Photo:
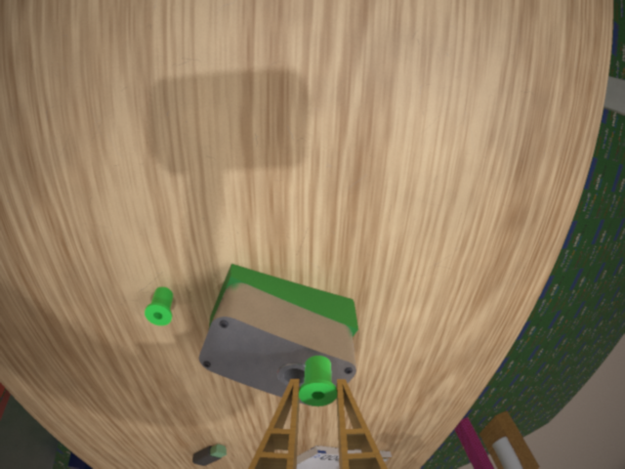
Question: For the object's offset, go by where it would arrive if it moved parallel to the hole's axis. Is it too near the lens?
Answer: Yes
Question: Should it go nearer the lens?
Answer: No
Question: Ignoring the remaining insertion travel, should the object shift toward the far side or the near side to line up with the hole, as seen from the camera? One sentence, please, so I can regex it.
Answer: It should shift toward the far side.
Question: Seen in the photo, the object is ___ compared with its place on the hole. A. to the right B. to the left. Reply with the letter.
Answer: A
